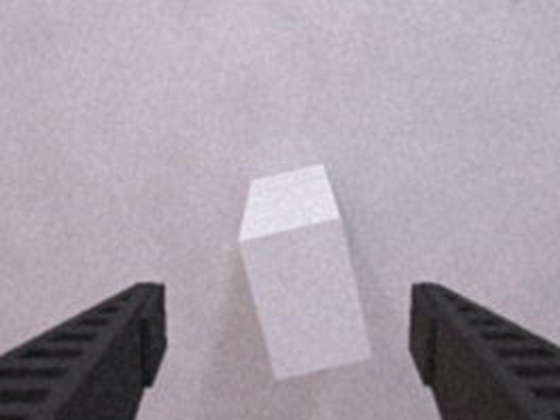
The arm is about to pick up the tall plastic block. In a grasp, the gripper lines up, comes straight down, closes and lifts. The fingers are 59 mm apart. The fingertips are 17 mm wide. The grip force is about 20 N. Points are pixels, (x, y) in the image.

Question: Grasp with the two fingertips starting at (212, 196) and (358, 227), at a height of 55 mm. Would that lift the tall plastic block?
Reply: Yes.
